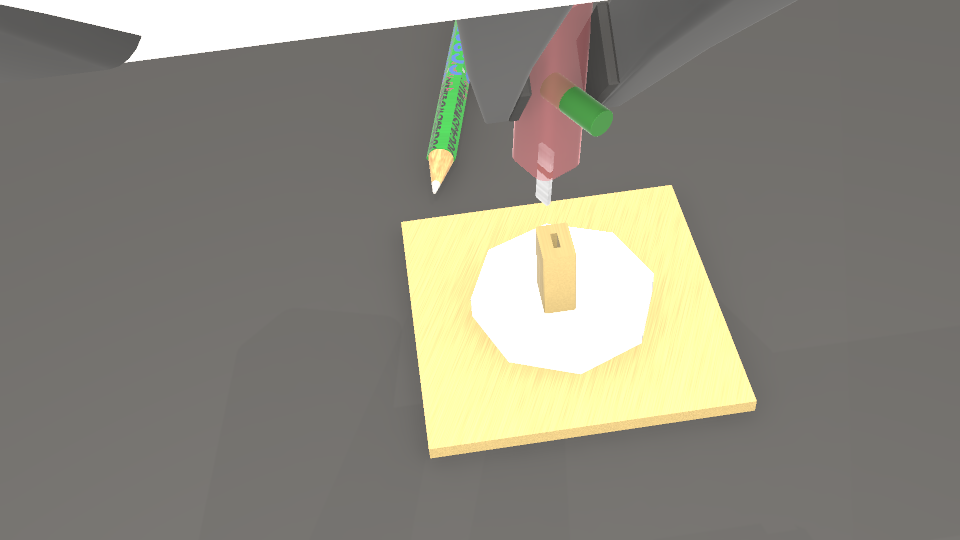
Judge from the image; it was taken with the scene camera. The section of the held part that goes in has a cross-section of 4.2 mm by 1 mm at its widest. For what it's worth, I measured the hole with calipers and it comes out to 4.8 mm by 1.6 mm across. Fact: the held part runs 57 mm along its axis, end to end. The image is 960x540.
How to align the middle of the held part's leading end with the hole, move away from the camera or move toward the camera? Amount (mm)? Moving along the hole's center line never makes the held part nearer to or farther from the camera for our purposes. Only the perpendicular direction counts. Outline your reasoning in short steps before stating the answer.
Tip at [542, 200], hole at [555, 240]
Gap along the axis ≈ 5.4 mm
Pushed straight in, it lands at [543, 217]
Its miss has a component of 23.1 px away from the camera
Scale that way ≈ 2.97 px/mm
Offset = 23.1 / 2.97 = 7.8 mm
=> Toward, 7.8 mm
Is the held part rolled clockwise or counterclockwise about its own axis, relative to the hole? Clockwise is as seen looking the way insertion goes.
Counterclockwise
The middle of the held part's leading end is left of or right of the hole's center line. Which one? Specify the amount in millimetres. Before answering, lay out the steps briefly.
Tip at [542, 200], hole at [555, 240]
Gap along the axis ≈ 5.4 mm
Pushed straight in, it lands at [543, 217]
Its miss has a component of 11.5 px left
Scale that way ≈ 4.28 px/mm
Offset = 11.5 / 4.28 = 2.7 mm
=> Left, 2.7 mm
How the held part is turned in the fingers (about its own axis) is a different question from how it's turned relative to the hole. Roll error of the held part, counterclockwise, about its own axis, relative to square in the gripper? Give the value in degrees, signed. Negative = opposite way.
+30
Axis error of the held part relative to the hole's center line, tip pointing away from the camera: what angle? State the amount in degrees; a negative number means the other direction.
+1
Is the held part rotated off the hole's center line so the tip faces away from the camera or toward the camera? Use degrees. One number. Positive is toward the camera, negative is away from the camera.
-1
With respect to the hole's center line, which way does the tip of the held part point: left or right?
Left
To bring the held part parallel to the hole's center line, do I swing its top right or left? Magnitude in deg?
Left, 4 deg
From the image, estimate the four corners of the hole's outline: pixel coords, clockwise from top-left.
[550, 233], [556, 232], [560, 247], [553, 248]
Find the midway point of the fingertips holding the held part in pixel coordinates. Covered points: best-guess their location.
[547, 80]
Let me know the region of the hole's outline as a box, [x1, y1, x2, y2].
[550, 232, 560, 248]
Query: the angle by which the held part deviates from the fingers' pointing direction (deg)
41 deg
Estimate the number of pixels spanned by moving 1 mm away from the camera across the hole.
3.0
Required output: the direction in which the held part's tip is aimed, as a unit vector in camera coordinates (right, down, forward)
[0.00, 0.68, 0.73]
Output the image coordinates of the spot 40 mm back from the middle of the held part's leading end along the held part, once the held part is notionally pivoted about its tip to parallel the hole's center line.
[539, 58]
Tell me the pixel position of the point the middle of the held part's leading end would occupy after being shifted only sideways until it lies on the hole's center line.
[555, 223]
